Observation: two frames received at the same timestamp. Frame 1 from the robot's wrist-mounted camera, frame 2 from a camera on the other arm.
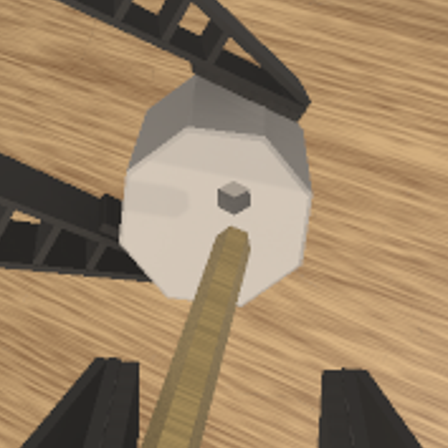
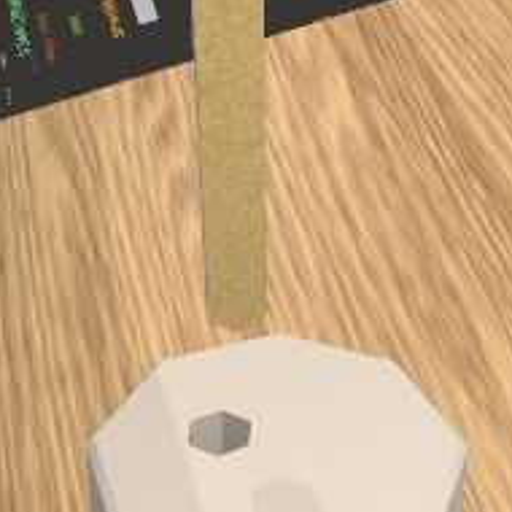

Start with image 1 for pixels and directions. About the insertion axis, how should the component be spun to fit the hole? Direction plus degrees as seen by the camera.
CW 10°

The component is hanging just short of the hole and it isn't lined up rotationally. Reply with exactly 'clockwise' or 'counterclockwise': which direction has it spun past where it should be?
counterclockwise

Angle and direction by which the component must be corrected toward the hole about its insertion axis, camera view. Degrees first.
10° clockwise

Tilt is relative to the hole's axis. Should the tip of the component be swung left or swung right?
It should be swung left.

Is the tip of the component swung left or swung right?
It's swung right.

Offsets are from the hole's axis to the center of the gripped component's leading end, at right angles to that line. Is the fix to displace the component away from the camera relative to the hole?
No

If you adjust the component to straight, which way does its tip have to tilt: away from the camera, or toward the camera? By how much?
Toward the camera, 4 degrees
